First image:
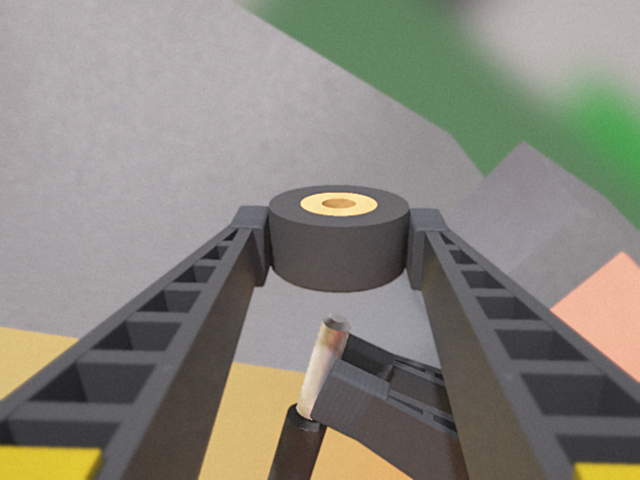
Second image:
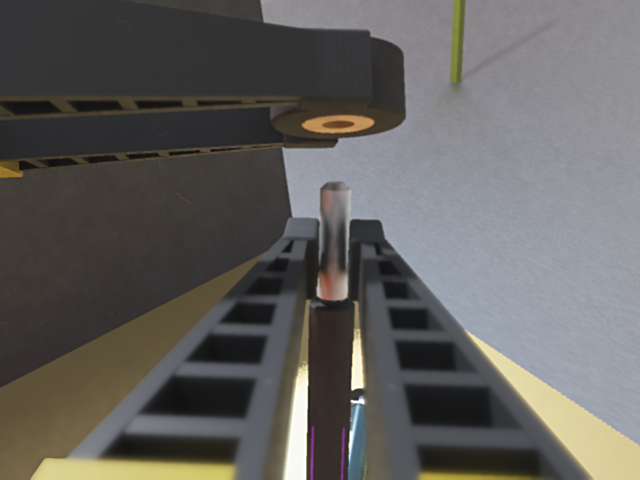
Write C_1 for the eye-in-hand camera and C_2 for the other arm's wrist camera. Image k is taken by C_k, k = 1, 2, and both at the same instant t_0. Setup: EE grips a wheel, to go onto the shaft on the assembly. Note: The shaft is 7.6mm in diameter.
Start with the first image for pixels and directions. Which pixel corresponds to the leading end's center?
(337, 264)

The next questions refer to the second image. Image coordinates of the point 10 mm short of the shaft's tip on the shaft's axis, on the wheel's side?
(337, 140)

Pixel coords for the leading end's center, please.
(338, 124)

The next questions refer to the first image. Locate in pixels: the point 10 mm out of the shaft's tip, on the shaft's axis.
(349, 283)

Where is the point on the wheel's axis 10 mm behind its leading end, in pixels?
(338, 226)

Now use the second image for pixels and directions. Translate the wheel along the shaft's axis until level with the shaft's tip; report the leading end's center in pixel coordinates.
(336, 180)

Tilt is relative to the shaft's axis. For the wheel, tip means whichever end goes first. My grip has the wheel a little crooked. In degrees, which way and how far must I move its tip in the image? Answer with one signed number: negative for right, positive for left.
4°

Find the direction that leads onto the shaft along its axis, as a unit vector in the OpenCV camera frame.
[-0.02, 0.98, 0.21]

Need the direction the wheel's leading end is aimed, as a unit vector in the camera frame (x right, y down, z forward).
[0.03, 1.00, -0.03]

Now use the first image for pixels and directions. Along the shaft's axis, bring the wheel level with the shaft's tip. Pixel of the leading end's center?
(323, 312)

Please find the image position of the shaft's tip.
(338, 318)

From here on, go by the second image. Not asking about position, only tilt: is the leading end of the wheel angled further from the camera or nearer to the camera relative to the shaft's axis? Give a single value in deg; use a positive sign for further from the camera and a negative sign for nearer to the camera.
-14

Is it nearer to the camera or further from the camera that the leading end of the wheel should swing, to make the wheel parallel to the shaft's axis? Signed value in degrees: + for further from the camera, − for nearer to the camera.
14

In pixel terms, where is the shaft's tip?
(335, 182)

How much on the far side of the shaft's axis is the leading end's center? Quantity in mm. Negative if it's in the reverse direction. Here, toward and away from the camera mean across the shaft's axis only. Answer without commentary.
4

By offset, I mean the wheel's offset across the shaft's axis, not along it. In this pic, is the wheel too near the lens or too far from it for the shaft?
Too far
